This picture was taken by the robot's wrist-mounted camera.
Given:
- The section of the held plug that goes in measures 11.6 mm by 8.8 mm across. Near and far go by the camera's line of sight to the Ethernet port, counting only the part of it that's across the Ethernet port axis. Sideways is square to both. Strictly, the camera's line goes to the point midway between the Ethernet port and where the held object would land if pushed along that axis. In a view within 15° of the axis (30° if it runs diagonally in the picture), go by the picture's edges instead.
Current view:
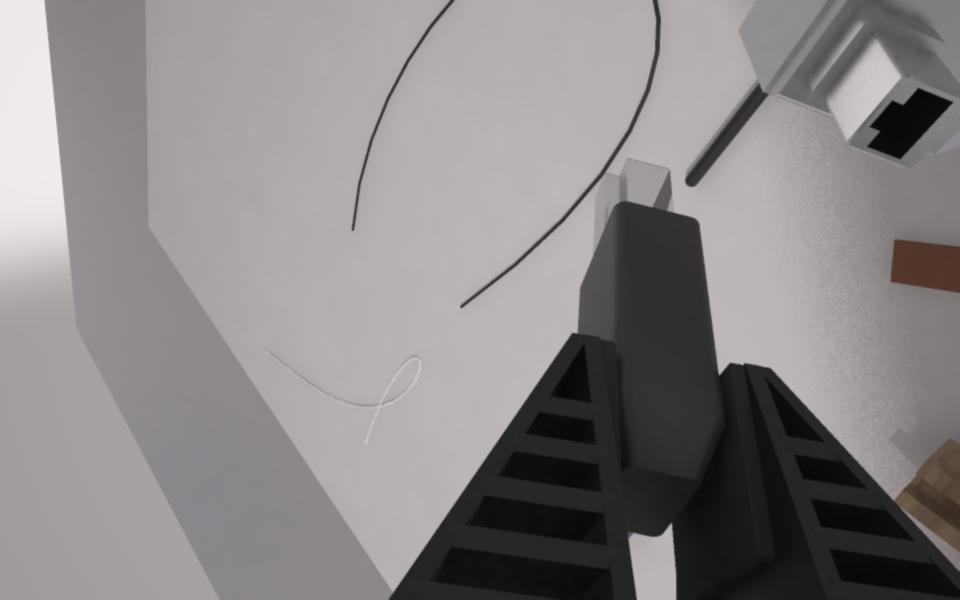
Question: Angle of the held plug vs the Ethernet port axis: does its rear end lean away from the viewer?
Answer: no
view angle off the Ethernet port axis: 40.1°
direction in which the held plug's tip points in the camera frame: [0.13, -0.68, 0.72]
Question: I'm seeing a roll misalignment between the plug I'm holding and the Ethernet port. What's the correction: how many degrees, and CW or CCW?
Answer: 8.5° CW
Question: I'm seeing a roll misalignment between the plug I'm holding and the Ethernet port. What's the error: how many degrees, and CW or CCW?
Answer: 8.5° CCW
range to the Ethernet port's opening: 14.7 cm
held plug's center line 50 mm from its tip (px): [643, 472]
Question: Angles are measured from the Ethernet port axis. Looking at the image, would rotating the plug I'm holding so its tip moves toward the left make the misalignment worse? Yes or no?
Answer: No
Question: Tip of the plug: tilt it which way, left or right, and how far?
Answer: 2.9° to the left
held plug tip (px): [634, 193]
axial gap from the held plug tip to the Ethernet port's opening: 18.9 mm
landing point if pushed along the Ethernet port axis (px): [624, 125]
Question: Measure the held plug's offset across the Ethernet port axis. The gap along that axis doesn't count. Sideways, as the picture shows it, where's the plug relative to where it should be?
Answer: Too far left
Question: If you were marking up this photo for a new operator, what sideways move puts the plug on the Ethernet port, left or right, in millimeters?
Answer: Right, 40.8 mm
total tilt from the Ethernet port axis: 4.7°
